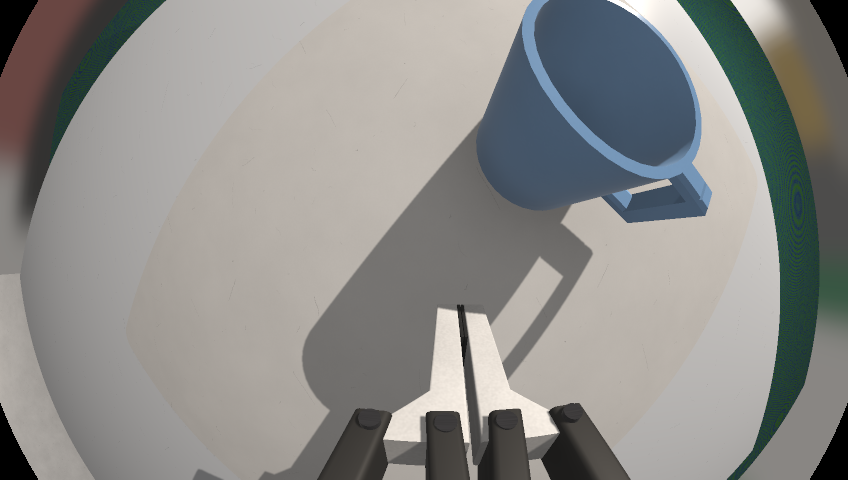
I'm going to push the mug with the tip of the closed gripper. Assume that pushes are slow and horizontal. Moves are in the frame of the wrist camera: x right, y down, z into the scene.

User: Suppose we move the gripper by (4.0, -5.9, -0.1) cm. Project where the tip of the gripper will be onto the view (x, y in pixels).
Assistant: (564, 155)

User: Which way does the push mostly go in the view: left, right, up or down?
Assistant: up

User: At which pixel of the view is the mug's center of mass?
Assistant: (575, 133)

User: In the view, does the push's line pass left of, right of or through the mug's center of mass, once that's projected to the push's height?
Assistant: Through it

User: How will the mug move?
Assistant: It slides along with almost no turn.

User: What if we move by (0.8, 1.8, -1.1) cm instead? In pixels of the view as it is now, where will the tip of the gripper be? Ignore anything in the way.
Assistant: (485, 378)

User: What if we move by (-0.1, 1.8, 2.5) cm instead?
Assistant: (447, 342)

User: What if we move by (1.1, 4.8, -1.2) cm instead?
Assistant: (486, 446)

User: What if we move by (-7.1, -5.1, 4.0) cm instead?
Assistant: (307, 192)
